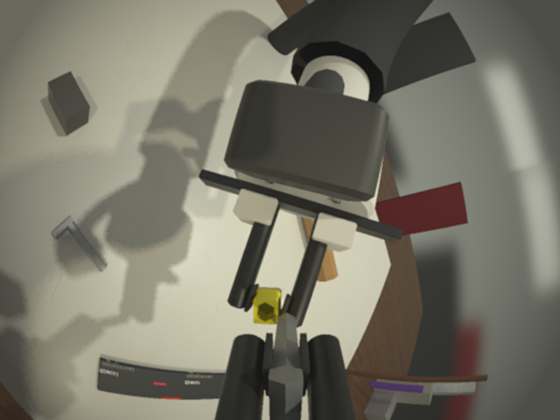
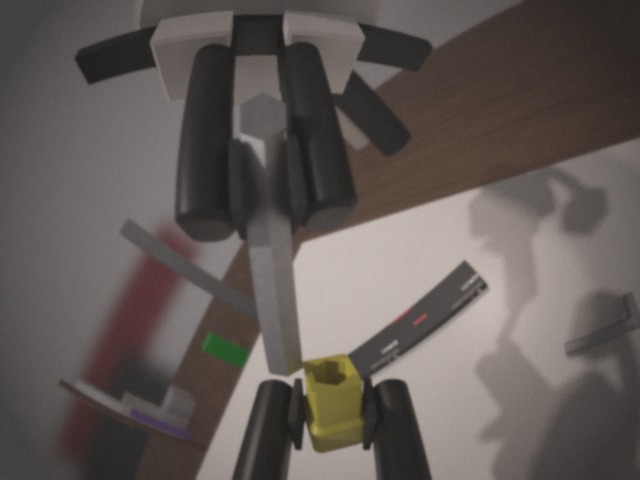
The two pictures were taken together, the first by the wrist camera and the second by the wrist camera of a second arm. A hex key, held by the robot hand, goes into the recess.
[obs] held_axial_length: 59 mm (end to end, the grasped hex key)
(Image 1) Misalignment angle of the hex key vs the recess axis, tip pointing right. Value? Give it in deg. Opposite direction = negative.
0
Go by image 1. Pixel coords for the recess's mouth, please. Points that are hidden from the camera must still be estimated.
(265, 312)
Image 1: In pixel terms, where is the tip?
(286, 321)
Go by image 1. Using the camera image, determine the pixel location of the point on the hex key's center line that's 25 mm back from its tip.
(286, 343)
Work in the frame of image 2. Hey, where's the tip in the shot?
(285, 366)
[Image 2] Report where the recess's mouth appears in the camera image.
(331, 372)
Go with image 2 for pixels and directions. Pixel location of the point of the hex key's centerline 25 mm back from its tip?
(272, 269)
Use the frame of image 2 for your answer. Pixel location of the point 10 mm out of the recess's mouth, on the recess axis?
(329, 337)
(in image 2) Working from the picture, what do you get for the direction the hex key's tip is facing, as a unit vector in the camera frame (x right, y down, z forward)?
[0.05, 0.98, 0.20]
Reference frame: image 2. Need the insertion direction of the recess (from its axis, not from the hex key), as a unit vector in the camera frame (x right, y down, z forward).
[0.05, 0.98, 0.20]
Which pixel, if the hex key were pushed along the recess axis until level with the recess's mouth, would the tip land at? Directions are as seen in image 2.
(285, 368)
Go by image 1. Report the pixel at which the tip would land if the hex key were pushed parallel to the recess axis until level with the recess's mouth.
(286, 321)
